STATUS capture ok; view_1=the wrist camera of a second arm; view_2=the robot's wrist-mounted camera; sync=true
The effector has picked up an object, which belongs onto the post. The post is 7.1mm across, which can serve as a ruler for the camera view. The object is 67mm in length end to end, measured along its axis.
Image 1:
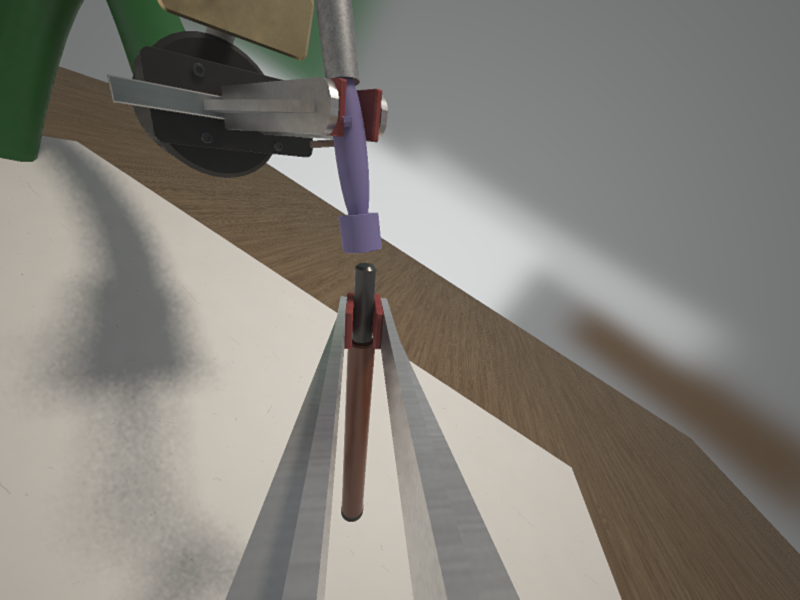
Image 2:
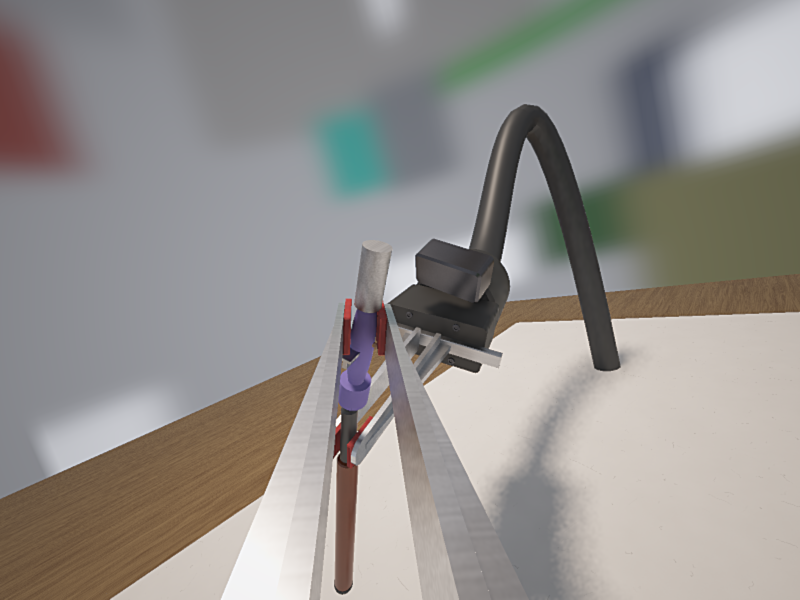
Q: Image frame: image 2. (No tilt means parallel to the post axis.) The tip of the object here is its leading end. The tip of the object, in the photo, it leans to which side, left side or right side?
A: left
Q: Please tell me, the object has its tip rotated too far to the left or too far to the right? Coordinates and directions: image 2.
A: Too far to the left.
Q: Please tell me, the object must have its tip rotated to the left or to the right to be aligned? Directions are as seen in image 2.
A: To the right.
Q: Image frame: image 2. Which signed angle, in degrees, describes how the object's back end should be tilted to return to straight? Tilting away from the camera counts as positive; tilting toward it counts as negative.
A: +10°
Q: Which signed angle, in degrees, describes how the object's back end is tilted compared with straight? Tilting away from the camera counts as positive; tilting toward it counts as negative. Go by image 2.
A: -10°
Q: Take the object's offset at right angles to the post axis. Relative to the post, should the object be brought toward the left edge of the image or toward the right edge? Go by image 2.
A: It should be brought toward the left edge.
